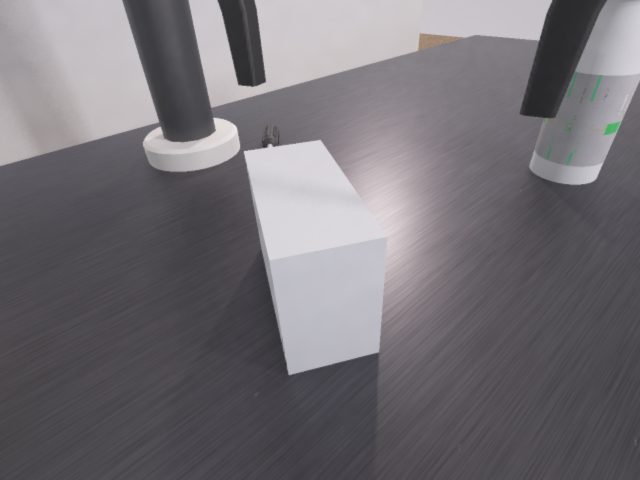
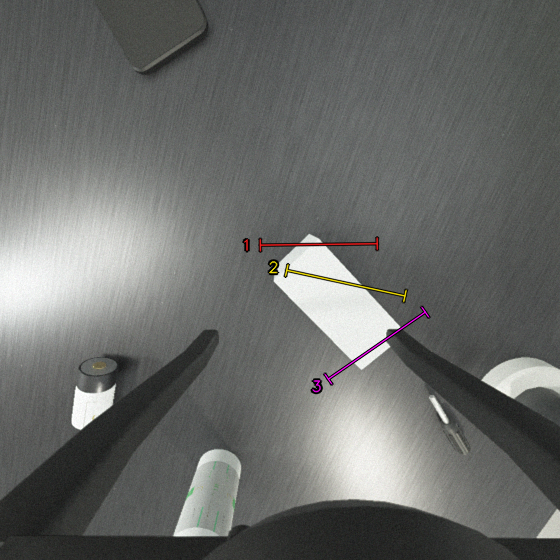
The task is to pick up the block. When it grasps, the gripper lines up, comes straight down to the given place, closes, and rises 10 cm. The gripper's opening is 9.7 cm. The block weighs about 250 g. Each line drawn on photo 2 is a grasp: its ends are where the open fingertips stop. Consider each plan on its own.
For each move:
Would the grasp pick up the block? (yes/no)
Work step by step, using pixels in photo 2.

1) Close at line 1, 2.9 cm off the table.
Open fingertips: (260, 245) and (377, 243)
Way in: clear.
The fingers overlap it by 3.8 cm from their tips.
They meet a corner or a slope.
That's too steep for friction to hold.
Answer: no

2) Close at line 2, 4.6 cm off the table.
Open fingertips: (286, 270) and (404, 295)
Way in: a finger hits the block at (275, 279).
Answer: no
